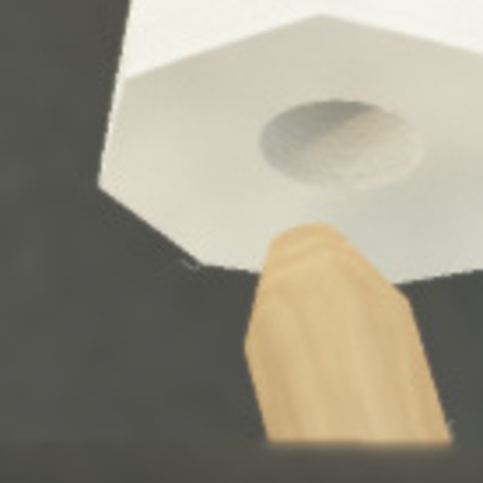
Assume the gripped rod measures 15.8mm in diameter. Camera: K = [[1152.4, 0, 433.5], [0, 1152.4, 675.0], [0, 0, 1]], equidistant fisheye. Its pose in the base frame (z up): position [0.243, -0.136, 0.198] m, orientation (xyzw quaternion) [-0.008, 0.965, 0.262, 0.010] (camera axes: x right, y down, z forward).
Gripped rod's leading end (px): (302, 241)
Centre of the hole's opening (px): (341, 147)
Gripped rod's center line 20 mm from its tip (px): (357, 432)
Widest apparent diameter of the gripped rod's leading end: 72 px
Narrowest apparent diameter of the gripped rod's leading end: 30 px
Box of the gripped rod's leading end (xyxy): [267, 223, 337, 258]
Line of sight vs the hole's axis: 56 degrees
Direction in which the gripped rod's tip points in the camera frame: [-0.28, -0.96, 0.05]
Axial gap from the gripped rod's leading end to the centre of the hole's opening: 13.3 mm
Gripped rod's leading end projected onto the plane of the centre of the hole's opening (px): (311, 128)
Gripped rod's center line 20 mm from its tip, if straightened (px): (289, 436)

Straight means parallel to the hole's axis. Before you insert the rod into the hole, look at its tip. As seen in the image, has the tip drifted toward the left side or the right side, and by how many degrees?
The left side, 18 degrees

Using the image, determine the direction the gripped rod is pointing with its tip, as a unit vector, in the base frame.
[0.30, -0.80, -0.52]

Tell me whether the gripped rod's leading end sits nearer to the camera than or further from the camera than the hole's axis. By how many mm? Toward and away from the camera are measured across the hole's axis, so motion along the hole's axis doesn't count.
Nearer, 3.3 mm

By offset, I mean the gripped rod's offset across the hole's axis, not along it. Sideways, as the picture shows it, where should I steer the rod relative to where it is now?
Further right

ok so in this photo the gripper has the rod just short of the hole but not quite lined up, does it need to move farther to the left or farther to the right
farther to the right

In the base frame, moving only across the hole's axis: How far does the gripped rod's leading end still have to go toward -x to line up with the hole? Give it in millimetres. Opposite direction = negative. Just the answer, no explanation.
2.6

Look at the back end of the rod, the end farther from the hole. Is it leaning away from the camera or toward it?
Away

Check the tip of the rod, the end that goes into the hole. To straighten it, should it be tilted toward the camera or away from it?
Away from it
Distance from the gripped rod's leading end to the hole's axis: 4.5 mm
